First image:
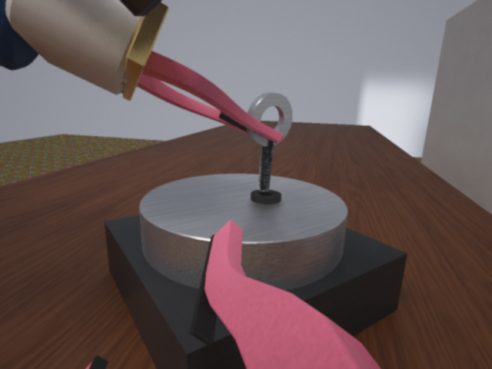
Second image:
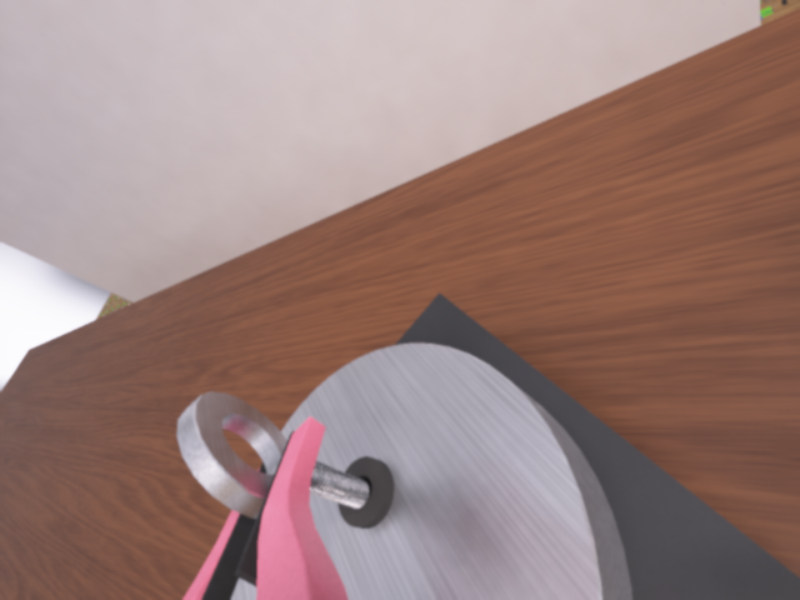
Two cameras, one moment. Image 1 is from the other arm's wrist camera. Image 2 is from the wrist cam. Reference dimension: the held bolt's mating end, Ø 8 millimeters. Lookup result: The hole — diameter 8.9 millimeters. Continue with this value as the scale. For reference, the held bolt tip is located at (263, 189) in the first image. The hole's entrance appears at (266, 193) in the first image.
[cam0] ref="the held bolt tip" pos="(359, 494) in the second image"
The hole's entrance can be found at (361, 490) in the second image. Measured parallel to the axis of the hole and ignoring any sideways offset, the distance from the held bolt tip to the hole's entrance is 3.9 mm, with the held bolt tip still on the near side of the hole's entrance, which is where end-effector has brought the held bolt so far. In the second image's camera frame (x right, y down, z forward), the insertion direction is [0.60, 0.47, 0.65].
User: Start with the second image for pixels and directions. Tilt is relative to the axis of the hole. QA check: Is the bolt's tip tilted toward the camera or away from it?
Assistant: The tip is tilted 6° away from the camera.
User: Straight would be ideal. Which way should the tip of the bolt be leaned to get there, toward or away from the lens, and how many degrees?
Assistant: Toward the lens, 6°
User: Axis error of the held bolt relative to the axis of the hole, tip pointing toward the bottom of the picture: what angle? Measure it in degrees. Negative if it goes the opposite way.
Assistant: 4
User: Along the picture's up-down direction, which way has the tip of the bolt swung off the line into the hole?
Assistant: Downward
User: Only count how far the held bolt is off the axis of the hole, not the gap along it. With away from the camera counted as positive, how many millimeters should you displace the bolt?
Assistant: 3.2 mm
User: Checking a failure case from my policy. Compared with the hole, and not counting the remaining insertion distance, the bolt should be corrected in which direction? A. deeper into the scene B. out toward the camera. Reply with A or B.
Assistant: A
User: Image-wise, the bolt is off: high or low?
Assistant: Low
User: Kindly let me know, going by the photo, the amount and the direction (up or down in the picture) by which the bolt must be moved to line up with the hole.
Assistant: Up, 1.2 mm
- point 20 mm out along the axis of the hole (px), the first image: (267, 164)
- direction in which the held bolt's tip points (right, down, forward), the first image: [-0.07, 0.92, 0.38]
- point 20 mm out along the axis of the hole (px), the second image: (314, 478)
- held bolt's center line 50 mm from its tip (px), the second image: (228, 443)
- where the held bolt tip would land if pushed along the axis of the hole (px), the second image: (367, 496)
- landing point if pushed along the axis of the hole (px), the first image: (263, 194)
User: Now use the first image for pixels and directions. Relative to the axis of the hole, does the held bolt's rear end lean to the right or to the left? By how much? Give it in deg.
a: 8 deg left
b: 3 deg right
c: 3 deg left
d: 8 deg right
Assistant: b
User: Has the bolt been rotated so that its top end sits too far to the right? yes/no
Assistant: yes
